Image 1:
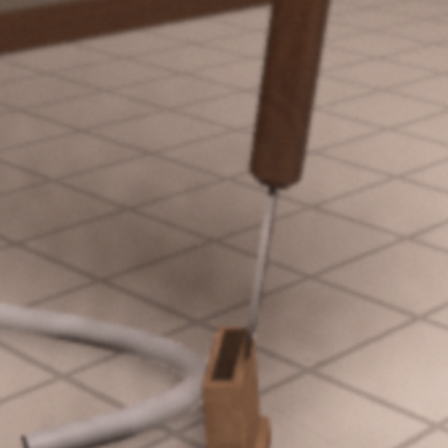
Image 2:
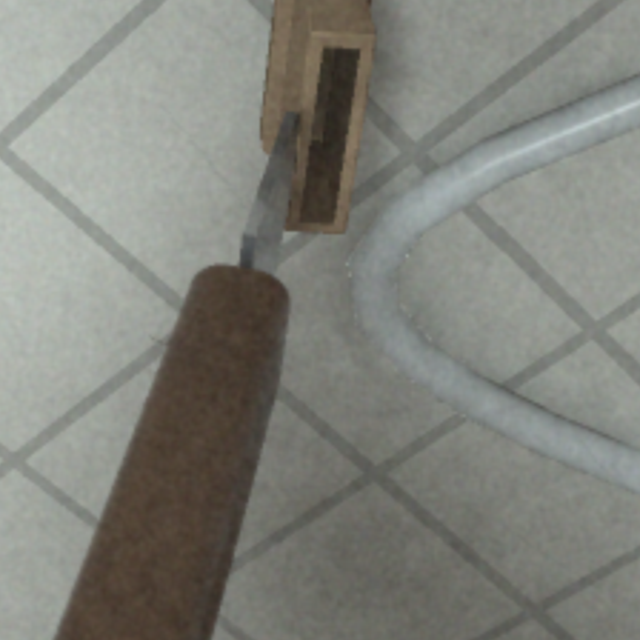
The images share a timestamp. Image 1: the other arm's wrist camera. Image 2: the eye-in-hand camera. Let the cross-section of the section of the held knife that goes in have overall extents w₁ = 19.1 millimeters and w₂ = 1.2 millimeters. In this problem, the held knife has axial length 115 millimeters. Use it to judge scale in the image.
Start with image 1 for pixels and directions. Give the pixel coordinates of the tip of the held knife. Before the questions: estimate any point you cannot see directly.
[250, 346]
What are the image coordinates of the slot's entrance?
[228, 353]
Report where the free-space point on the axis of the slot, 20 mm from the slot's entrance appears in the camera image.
[220, 254]
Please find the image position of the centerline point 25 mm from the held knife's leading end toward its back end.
[268, 224]
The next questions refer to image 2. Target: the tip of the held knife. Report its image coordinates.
[292, 158]
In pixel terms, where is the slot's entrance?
[328, 138]
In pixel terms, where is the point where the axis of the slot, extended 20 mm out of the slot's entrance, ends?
[342, 233]
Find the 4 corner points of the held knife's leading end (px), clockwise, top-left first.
[295, 112], [300, 113], [289, 201], [283, 201]
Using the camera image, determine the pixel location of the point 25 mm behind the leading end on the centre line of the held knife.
[255, 273]
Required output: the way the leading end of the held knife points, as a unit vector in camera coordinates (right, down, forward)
[0.28, -0.52, 0.81]
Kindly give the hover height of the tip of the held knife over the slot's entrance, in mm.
0
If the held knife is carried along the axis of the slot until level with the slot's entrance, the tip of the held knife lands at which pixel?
[291, 157]
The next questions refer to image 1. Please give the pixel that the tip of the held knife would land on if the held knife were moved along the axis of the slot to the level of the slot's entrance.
[250, 347]
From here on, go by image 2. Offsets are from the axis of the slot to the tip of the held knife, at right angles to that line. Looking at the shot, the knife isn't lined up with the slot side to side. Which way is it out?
Left
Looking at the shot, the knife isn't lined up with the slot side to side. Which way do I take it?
Right
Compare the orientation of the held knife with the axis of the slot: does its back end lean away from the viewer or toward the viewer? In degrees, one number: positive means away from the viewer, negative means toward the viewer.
-3
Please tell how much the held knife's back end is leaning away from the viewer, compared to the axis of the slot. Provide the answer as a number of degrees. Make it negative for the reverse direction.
-3
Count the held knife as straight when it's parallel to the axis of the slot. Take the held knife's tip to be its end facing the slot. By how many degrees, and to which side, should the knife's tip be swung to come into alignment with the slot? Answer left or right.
11 degrees, left
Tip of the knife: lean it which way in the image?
Left
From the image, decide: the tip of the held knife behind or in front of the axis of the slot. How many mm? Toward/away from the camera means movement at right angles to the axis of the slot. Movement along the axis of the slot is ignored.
2 mm behind
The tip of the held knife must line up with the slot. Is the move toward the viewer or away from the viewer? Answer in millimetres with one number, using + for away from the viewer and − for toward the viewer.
-2
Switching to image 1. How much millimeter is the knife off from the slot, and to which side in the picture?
4 mm to the right
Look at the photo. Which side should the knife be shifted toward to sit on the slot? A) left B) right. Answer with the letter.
A
